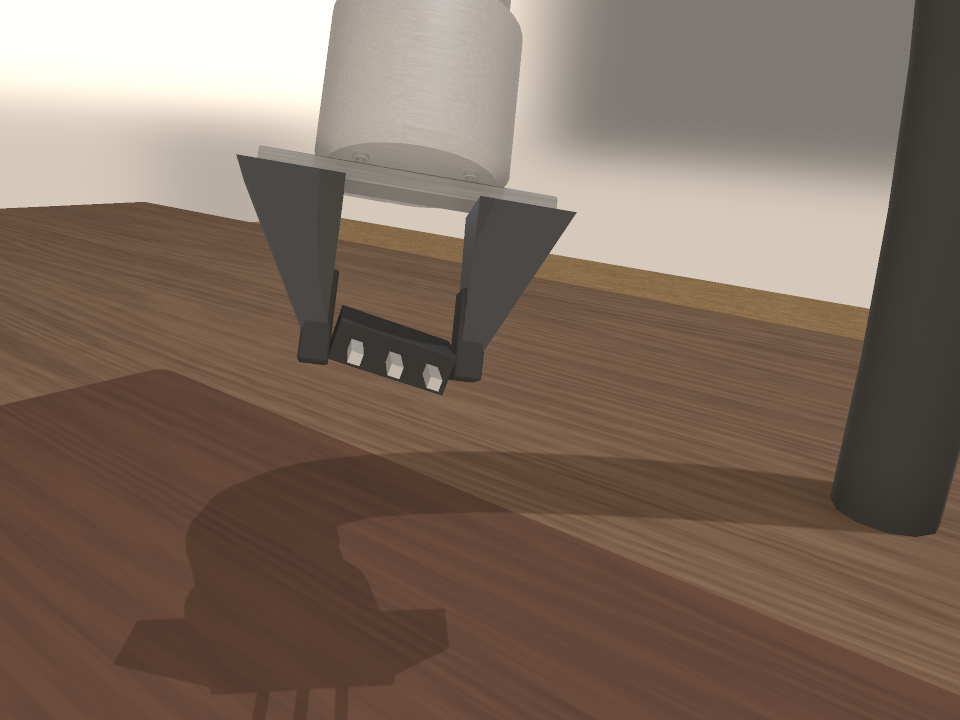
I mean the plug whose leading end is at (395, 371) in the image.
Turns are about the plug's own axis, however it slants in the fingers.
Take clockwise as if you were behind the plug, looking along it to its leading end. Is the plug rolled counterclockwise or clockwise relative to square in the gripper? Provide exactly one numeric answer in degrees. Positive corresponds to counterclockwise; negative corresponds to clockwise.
+12

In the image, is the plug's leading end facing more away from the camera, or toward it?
Toward

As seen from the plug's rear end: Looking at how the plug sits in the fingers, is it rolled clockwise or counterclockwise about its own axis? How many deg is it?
Counterclockwise, 12°

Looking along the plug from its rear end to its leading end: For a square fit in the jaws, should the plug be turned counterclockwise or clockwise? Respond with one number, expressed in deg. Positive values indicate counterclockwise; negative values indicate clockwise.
-12
